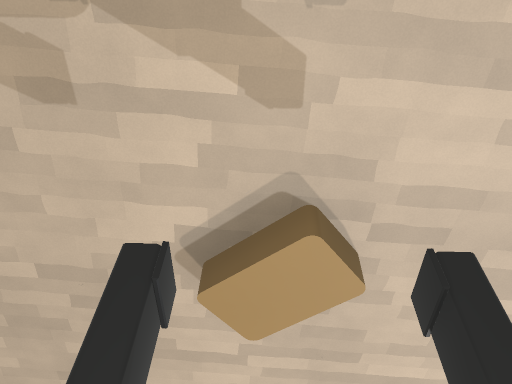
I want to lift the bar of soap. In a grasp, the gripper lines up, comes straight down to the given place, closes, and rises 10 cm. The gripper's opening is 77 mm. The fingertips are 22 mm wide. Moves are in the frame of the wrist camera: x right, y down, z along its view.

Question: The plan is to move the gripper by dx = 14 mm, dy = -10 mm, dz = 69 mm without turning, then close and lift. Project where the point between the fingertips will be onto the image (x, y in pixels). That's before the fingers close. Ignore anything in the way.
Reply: (310, 222)

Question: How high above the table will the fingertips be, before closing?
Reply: 14 mm

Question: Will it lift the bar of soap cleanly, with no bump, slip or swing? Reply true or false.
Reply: false
